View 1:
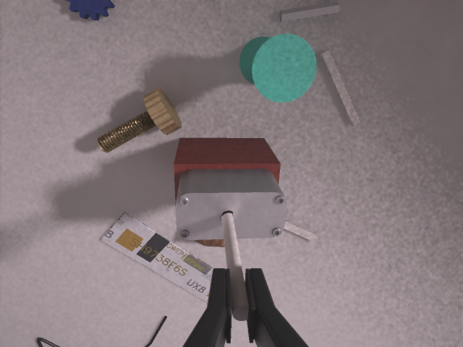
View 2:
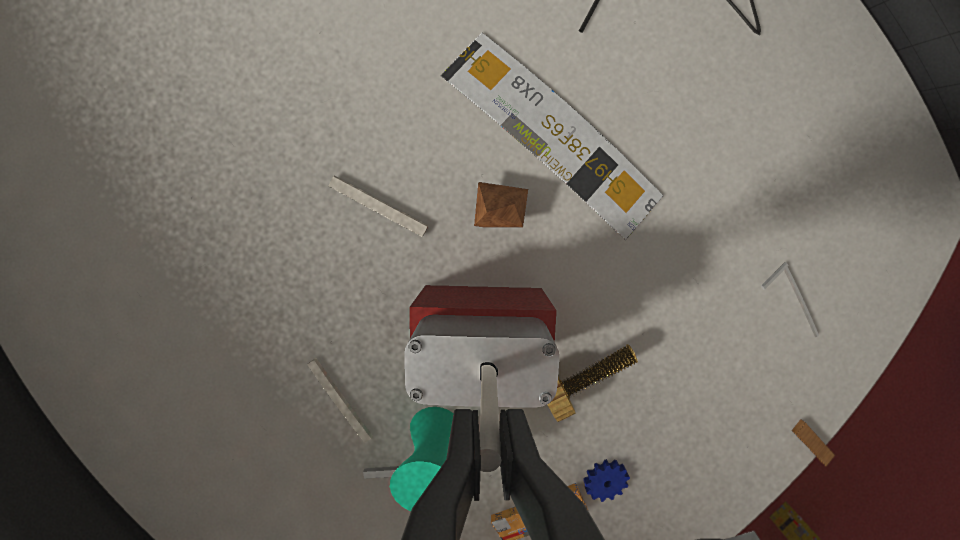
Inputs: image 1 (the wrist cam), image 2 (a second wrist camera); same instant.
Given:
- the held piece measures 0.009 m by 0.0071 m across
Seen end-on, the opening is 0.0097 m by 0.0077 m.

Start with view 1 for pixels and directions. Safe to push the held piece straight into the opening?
Yes. It's lined up and straight, so slide it straight in.
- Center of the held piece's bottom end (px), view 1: (228, 218)
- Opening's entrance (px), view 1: (227, 217)
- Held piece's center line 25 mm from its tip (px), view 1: (231, 241)
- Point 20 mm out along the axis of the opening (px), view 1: (230, 234)
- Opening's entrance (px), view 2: (487, 372)
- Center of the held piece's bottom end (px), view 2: (486, 373)
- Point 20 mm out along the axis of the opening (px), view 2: (487, 388)
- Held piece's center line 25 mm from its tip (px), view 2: (486, 395)
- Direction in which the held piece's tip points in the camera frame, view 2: [0.01, -0.14, 0.99]
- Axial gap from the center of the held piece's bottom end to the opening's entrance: 1.9 mm
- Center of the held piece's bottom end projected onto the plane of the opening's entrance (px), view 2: (486, 372)
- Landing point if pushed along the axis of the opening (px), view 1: (228, 217)
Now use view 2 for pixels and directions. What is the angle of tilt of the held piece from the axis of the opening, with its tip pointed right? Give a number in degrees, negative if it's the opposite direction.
0
